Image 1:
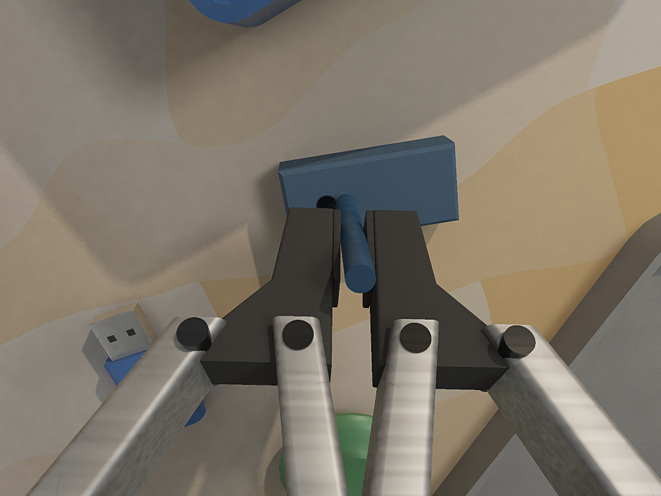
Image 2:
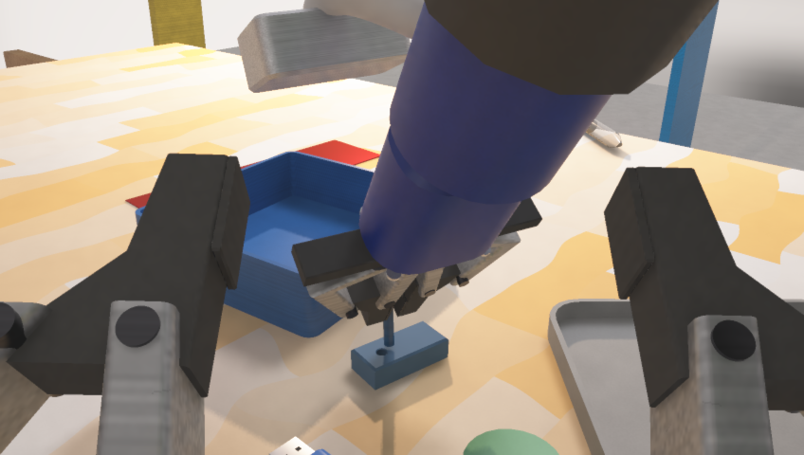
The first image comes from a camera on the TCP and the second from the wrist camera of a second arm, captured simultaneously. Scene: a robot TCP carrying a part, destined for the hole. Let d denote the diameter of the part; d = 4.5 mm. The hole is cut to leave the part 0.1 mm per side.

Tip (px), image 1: [345, 203]
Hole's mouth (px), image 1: [326, 206]
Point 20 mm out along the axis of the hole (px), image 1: [331, 239]
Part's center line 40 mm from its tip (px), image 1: [360, 278]
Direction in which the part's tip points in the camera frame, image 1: [-0.02, -0.35, 0.94]
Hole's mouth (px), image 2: [381, 351]
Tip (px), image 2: [389, 343]
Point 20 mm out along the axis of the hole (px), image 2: [381, 310]
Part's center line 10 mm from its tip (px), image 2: [388, 323]
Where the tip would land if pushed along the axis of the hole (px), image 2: [389, 347]
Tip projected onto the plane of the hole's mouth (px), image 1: [345, 201]

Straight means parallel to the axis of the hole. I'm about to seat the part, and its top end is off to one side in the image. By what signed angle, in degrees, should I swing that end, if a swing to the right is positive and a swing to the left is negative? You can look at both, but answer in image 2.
2.3°

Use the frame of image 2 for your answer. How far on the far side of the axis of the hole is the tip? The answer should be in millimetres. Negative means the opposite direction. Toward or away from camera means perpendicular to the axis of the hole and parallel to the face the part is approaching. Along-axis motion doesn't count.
+2.9

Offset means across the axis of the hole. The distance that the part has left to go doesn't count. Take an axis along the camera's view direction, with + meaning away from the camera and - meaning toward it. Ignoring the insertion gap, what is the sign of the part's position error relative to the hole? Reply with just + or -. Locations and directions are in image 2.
+

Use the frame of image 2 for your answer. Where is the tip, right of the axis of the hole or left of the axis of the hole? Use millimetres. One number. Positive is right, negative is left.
+3.1

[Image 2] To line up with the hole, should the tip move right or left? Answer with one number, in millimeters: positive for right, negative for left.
-3.1

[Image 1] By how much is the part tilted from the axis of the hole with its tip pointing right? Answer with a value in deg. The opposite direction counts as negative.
+1.1
